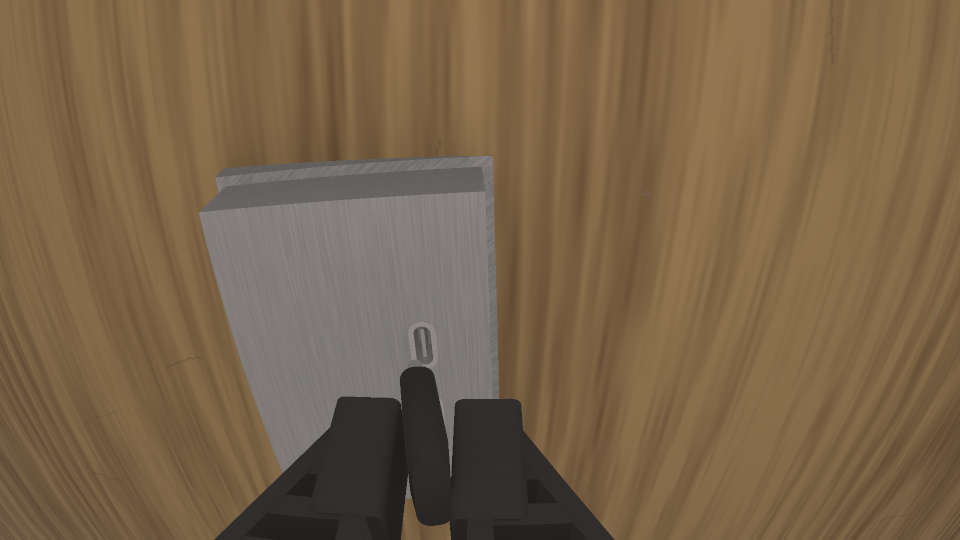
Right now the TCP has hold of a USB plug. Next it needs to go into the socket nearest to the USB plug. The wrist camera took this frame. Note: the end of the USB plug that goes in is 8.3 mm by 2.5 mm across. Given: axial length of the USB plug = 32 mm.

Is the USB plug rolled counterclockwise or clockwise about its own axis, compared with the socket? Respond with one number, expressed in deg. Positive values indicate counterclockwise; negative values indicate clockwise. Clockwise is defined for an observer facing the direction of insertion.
-2
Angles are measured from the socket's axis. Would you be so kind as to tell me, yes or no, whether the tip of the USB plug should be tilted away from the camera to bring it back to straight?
No
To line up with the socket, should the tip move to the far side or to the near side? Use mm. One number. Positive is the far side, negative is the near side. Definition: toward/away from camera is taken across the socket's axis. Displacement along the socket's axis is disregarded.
+0.6
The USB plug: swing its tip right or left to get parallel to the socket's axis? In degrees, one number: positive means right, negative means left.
+6
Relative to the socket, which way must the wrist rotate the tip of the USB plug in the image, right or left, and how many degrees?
Right, 6 degrees
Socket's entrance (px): (423, 345)
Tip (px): (416, 380)
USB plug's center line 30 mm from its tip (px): (431, 484)
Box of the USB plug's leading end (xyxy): [408, 359, 424, 400]
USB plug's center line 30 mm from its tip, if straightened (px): (405, 519)
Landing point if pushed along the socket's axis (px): (419, 343)
